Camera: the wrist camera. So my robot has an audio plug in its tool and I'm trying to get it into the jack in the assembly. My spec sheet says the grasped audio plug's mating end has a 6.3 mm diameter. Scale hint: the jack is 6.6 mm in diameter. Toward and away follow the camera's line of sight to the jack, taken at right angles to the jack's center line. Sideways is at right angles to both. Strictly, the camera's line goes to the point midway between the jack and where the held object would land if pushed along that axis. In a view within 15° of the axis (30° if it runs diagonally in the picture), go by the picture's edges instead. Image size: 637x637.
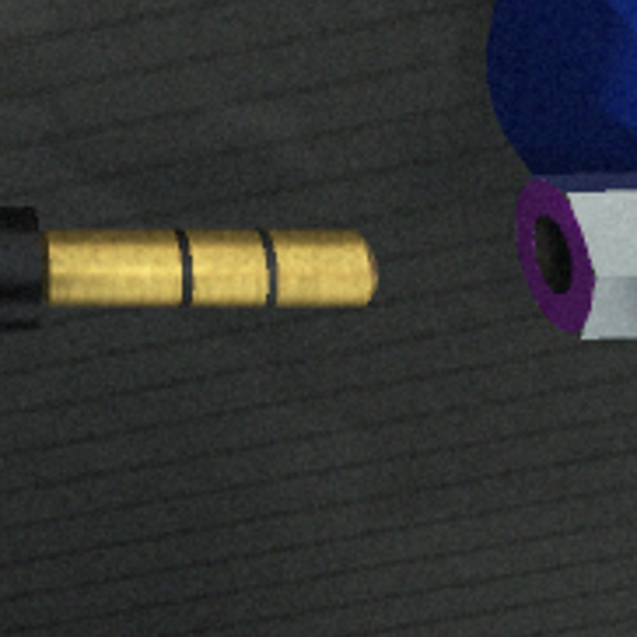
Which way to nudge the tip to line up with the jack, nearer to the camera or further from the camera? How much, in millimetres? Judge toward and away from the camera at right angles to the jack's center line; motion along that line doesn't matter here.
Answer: nearer, 2.3 mm

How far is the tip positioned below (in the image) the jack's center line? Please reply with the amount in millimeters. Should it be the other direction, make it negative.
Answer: 0.6

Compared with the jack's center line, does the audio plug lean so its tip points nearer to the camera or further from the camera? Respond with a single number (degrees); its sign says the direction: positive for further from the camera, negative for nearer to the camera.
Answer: -1

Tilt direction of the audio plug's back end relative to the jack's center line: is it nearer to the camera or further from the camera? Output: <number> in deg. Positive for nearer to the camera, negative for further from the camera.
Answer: -1

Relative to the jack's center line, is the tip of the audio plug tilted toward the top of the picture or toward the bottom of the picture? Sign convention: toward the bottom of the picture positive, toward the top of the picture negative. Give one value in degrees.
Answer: 2

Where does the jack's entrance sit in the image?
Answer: [552, 254]

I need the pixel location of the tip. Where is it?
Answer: [368, 267]

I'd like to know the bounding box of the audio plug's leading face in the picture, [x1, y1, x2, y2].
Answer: [359, 241, 377, 294]

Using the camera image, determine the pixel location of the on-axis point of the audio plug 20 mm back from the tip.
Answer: [146, 267]

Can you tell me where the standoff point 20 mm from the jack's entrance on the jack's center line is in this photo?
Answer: [330, 261]

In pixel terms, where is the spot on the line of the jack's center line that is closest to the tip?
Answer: [376, 259]

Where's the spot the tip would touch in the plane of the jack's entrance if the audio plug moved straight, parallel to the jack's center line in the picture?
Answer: [541, 261]

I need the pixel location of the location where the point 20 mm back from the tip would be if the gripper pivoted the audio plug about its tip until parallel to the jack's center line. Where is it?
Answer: [148, 274]
